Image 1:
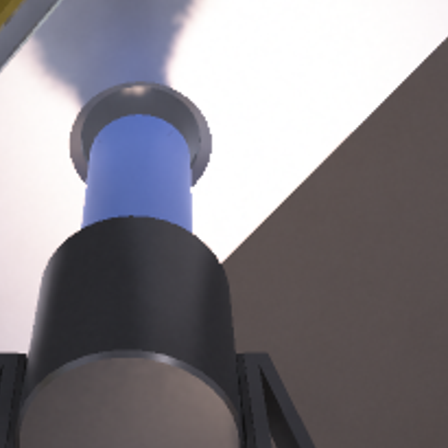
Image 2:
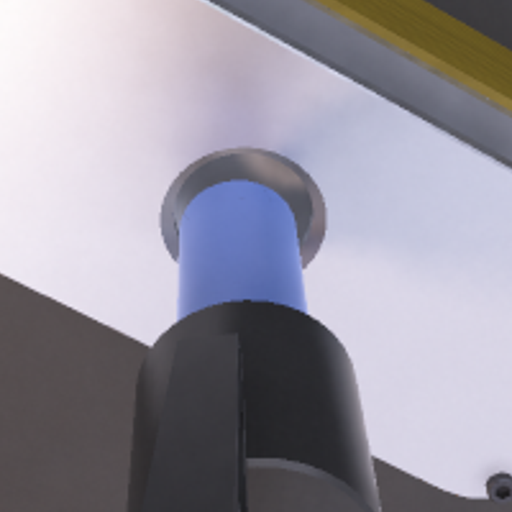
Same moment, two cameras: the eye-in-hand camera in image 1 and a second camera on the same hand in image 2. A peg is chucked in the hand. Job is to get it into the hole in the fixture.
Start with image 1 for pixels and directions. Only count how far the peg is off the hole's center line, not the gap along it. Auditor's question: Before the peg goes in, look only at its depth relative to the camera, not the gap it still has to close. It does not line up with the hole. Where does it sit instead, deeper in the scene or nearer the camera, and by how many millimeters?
Deeper in the scene, 1 mm

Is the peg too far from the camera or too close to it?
Too far from the camera, by 1 mm.
